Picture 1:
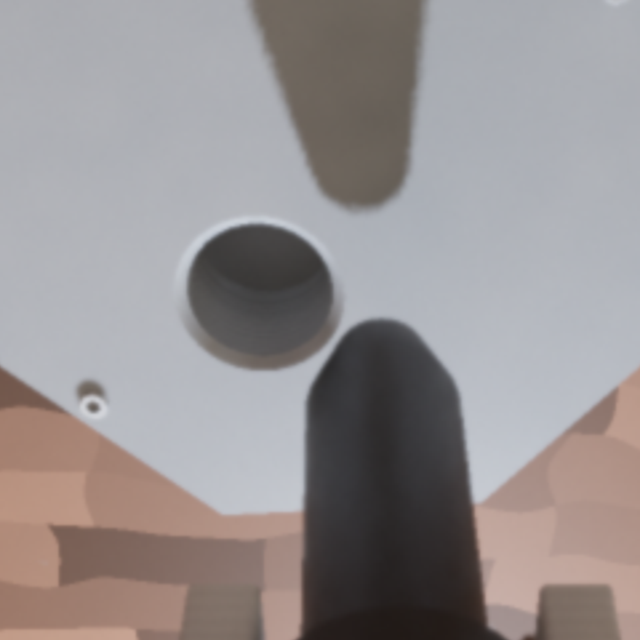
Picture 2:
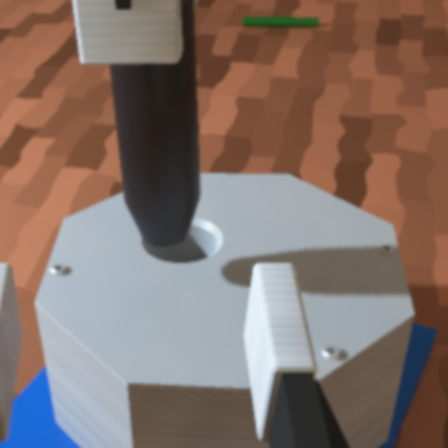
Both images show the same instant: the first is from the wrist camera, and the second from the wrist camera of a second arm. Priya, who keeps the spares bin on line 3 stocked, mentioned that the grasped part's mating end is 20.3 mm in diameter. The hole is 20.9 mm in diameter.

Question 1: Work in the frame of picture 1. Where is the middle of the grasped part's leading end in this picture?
[380, 359]
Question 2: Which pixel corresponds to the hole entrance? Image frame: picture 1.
[259, 297]
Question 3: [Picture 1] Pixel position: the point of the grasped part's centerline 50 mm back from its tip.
[393, 607]
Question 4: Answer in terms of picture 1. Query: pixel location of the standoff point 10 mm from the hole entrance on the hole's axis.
[256, 333]
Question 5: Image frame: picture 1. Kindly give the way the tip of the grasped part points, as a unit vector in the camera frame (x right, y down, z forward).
[-0.04, -0.69, 0.72]
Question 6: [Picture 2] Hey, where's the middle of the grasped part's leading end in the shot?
[165, 233]
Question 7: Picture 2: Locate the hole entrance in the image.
[182, 239]
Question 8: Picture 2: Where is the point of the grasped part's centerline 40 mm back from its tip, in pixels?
[154, 95]
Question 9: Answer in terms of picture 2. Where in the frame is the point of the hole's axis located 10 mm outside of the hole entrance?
[181, 210]
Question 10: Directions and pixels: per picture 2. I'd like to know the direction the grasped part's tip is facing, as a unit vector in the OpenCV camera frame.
[0.09, 0.78, 0.62]
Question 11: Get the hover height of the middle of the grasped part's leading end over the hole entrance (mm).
13 mm
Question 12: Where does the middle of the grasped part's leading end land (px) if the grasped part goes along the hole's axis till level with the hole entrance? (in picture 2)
[166, 272]
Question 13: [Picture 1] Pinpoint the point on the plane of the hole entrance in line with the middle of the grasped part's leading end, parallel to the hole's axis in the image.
[378, 310]
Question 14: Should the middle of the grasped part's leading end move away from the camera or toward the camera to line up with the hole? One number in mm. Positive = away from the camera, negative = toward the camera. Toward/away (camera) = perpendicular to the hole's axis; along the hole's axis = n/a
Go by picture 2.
16
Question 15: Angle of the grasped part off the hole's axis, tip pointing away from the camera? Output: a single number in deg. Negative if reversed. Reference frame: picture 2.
0
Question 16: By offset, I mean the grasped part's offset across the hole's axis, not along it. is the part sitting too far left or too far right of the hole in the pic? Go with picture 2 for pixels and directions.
too far left
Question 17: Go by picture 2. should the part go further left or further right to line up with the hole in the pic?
further right
